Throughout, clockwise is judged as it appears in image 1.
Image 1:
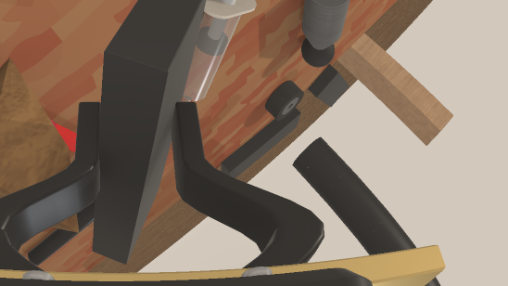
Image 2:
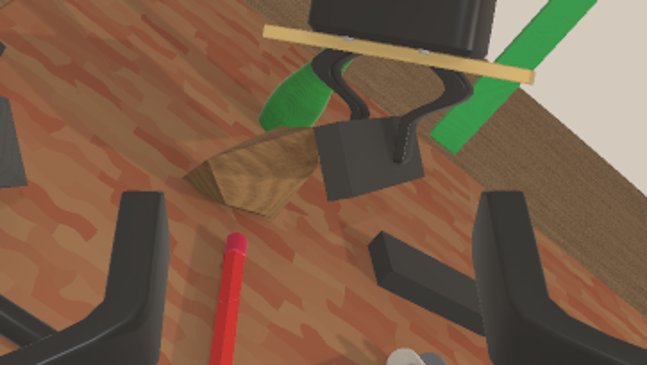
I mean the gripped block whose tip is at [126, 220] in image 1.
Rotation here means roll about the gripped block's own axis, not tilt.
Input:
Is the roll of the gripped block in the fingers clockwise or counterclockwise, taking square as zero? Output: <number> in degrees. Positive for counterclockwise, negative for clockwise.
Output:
-22

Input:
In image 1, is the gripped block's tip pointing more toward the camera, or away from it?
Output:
Away

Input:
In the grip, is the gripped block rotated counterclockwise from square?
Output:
No

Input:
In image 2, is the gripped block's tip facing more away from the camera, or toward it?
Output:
Toward
